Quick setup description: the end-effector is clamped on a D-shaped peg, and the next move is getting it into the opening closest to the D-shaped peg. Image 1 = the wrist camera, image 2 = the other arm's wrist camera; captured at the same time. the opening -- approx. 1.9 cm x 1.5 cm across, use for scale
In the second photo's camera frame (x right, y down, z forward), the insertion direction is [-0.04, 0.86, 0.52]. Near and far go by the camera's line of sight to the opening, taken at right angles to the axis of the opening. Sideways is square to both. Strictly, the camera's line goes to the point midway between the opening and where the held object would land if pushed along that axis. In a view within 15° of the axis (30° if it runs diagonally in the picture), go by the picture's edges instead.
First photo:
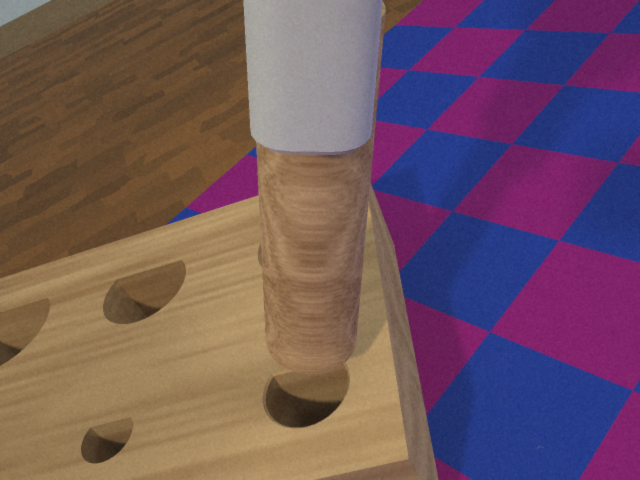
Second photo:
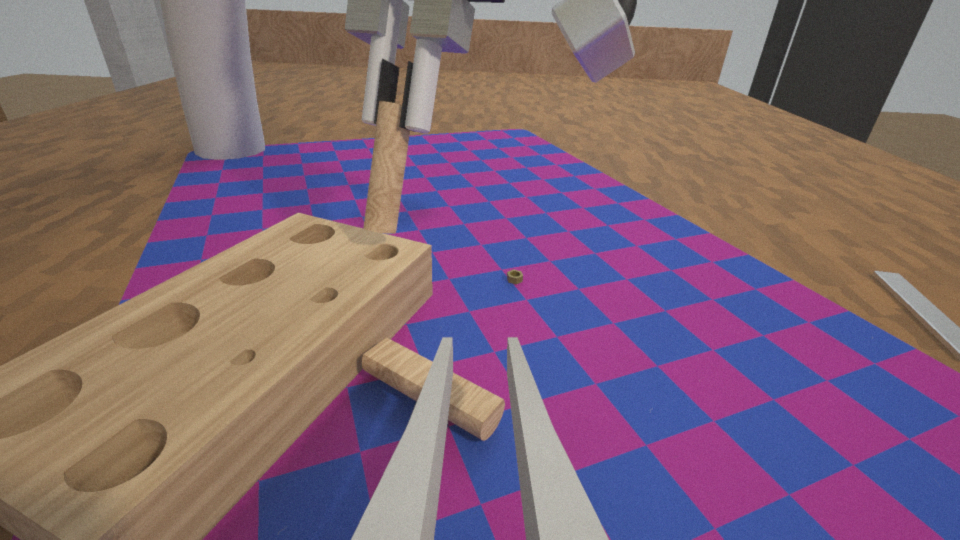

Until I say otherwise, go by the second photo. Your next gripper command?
Swing the D-shaped peg's rear end 11.9° left and 17.7° toward the camera, pivoting on its bottom. Move the D-shaped peg 6 mm toward the camera. Then slide it straight in.
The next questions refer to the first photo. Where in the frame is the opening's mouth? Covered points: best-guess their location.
(305, 386)
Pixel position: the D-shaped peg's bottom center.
(310, 337)
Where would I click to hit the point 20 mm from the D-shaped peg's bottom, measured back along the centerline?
(312, 266)
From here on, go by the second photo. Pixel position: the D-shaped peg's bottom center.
(379, 230)
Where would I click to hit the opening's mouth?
(381, 251)
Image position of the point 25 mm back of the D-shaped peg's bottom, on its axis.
(385, 186)
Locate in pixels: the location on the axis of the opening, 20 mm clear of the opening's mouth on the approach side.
(378, 219)
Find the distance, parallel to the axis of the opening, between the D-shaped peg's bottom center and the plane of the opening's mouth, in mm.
10 mm
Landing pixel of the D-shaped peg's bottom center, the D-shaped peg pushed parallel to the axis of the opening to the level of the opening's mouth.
(380, 246)
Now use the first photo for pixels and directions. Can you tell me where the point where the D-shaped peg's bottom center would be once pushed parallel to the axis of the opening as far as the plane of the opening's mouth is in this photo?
(327, 367)
